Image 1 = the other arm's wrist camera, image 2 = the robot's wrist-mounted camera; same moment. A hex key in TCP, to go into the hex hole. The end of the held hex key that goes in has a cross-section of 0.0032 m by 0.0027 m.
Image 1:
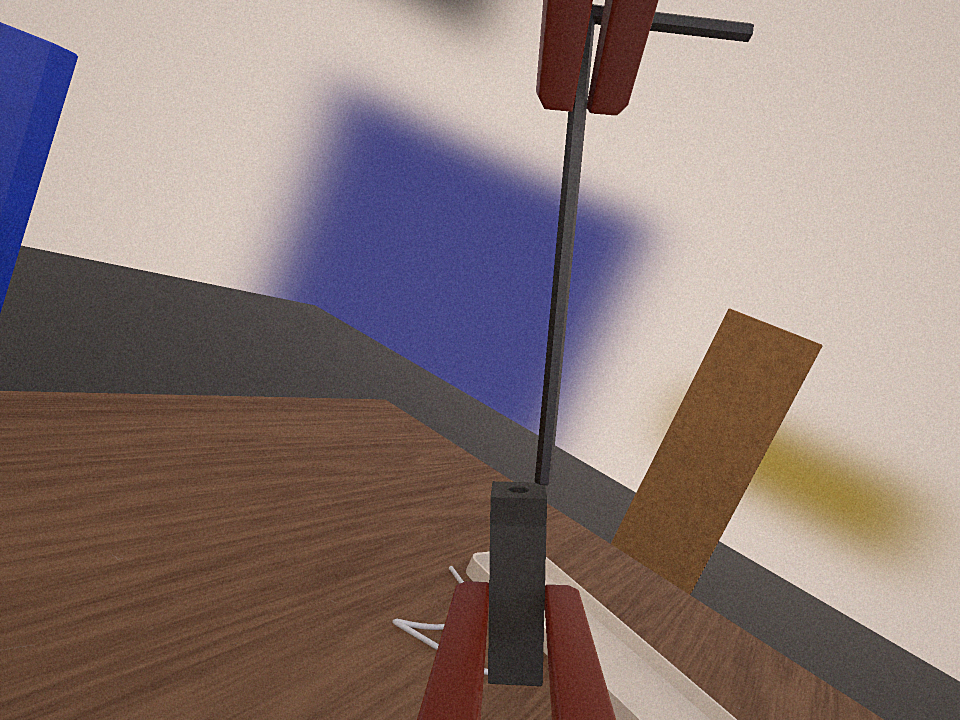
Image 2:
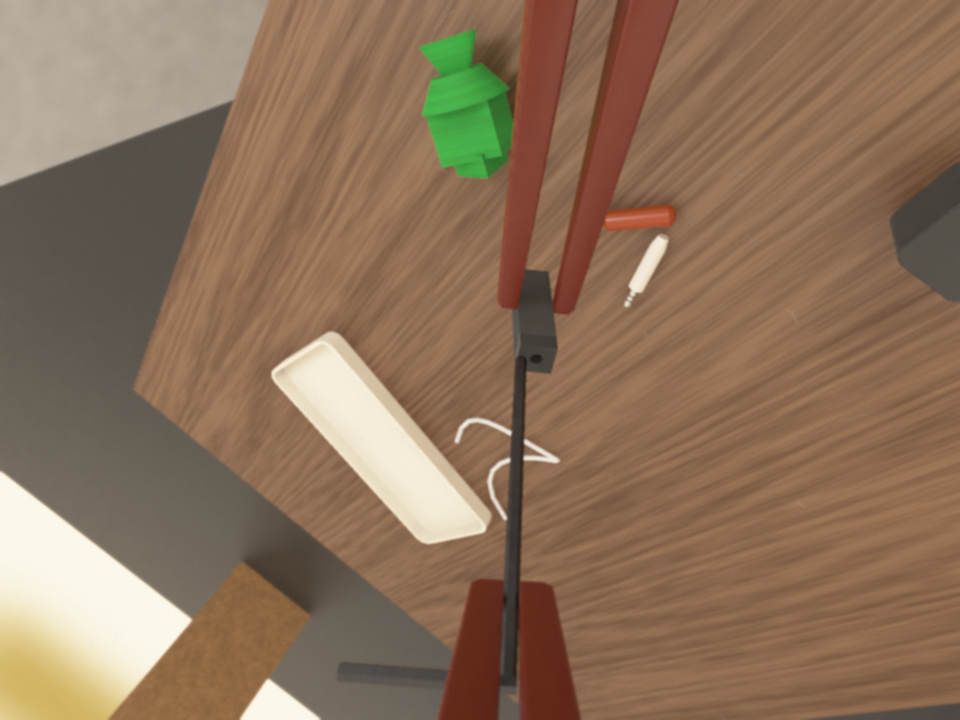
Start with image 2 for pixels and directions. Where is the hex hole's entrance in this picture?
(536, 359)
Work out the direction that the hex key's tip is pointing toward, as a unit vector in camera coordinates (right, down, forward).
[0.08, -0.67, 0.74]
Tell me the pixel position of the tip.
(521, 358)
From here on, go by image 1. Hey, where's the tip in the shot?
(542, 483)
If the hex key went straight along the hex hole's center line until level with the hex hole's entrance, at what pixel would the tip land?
(542, 492)
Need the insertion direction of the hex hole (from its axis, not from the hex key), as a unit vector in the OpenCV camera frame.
[-0.01, 0.99, 0.10]
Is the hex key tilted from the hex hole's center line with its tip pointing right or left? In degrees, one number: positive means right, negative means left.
-3.8
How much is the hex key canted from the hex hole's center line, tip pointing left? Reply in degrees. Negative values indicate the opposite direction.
+3.8
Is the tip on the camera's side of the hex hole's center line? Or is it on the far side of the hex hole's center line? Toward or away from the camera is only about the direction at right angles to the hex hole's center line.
camera's side
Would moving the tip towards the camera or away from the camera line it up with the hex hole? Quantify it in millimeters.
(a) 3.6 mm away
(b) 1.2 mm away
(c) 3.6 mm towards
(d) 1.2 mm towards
b
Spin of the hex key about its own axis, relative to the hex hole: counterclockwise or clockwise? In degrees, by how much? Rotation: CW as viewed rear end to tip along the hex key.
counterclockwise, 7.7 degrees
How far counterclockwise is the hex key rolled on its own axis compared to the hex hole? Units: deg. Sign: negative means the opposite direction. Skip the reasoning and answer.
+7.7
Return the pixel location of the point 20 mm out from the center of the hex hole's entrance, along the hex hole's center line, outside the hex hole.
(520, 383)
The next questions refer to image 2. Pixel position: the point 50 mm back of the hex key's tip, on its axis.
(514, 520)
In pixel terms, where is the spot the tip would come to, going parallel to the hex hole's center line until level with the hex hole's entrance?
(520, 354)
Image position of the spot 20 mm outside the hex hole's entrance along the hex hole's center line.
(540, 414)
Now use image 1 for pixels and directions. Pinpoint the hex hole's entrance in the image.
(518, 489)
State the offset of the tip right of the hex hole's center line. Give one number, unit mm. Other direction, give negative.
+4.4
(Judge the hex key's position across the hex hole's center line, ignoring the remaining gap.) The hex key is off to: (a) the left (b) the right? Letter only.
b
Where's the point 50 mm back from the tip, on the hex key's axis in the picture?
(568, 206)
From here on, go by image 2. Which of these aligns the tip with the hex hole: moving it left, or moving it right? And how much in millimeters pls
right, 4.0 mm
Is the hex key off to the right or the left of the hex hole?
It's off to the left.
